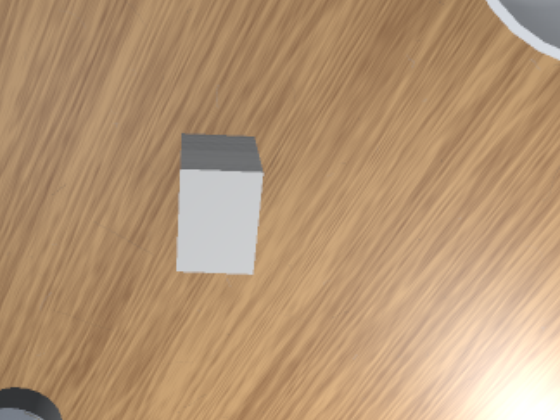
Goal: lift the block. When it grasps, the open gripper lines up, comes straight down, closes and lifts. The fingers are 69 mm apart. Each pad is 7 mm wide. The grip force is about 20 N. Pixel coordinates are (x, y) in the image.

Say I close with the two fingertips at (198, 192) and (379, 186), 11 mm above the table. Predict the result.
A finger hits the block on the way in.
